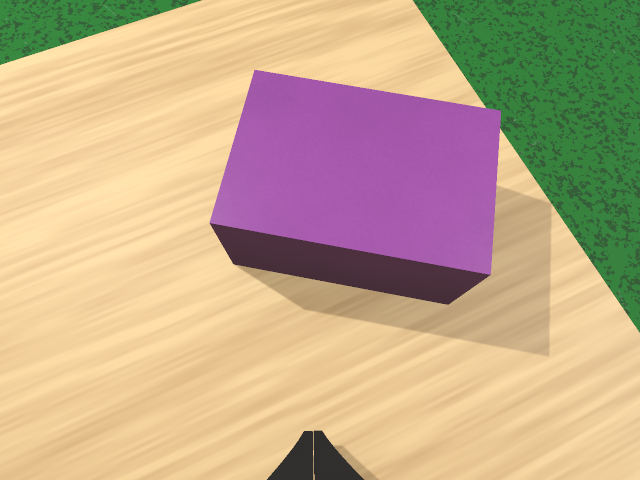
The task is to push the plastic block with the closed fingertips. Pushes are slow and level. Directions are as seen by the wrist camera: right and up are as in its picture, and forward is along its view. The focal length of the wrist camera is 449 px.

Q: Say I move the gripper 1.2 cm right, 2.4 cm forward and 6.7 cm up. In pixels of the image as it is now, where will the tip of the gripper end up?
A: (346, 238)

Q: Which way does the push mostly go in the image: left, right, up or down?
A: up

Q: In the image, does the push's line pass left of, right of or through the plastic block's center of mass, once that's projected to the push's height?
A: Through it

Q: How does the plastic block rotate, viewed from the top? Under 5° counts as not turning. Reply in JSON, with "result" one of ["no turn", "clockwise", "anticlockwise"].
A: {"result": "no turn"}

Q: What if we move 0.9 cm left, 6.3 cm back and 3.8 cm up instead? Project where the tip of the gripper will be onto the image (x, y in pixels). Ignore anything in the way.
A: (260, 391)

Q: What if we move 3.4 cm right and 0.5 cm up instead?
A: (417, 427)
